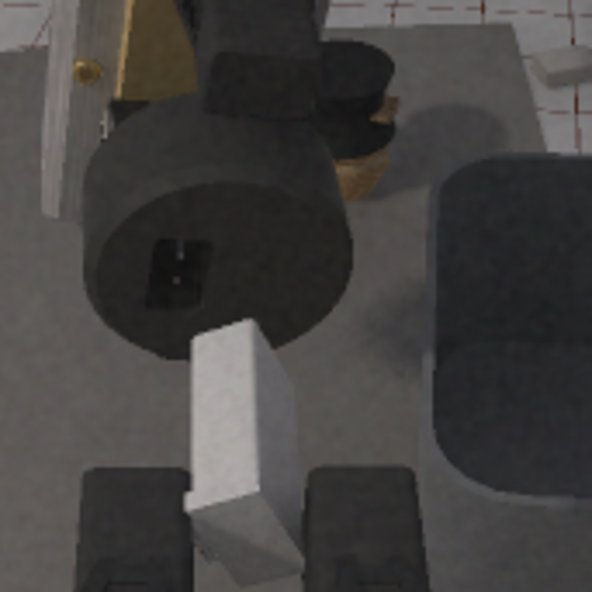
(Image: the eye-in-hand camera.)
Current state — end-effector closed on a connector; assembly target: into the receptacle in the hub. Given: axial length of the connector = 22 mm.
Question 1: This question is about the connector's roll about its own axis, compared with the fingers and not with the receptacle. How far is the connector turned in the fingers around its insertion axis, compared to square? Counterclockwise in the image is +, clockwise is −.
24.0°
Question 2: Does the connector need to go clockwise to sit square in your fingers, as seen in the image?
Yes
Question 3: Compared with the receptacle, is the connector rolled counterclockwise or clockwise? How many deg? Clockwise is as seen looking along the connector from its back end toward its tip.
Counterclockwise, 33.0°
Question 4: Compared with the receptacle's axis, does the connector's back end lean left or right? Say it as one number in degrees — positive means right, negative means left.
-4.2
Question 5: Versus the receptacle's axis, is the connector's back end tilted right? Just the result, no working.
No
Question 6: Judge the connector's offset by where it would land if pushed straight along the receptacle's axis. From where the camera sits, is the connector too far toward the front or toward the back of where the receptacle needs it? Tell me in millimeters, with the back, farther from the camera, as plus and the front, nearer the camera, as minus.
-12.5 mm
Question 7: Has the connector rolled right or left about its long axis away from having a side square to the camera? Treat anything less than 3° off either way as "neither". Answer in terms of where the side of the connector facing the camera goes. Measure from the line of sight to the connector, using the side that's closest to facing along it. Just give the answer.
Left
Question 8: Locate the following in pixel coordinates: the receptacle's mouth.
(179, 276)
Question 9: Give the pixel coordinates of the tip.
(244, 362)
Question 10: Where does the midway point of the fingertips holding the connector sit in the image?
(248, 510)
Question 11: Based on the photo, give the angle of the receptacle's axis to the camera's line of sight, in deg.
43.8°
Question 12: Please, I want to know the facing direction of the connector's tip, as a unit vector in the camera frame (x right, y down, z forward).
[0.00, -0.76, 0.65]
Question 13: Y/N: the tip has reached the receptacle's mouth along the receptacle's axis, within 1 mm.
No
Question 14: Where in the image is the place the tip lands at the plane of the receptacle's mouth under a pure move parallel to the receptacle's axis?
(222, 193)
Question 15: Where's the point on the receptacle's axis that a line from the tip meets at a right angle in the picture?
(194, 446)
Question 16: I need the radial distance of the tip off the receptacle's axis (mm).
13.9 mm
